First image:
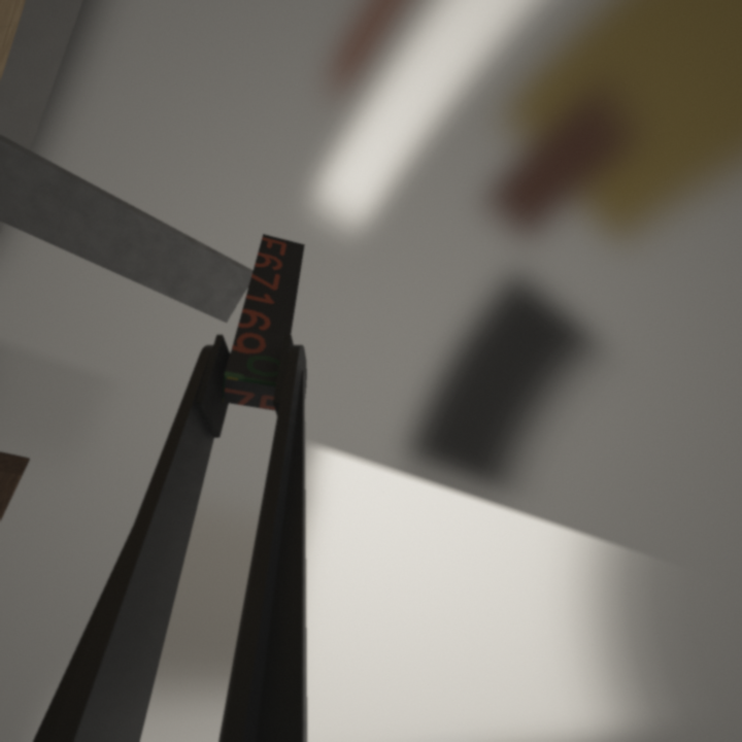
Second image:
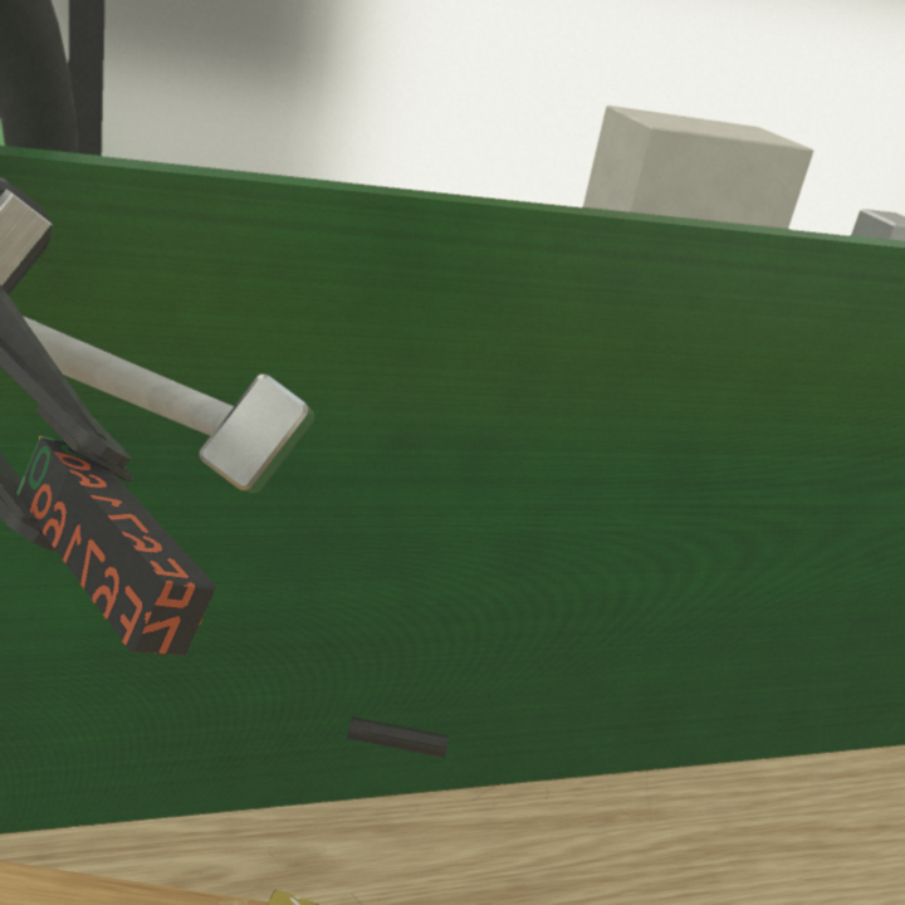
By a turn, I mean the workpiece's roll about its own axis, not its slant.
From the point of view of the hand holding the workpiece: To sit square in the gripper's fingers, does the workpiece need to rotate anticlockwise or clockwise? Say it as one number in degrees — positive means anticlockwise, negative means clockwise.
17
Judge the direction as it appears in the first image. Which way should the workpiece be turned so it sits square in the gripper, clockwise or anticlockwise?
Anticlockwise
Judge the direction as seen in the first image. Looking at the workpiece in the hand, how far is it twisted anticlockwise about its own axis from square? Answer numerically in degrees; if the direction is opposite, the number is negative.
-17
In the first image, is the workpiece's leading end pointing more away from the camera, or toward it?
Away
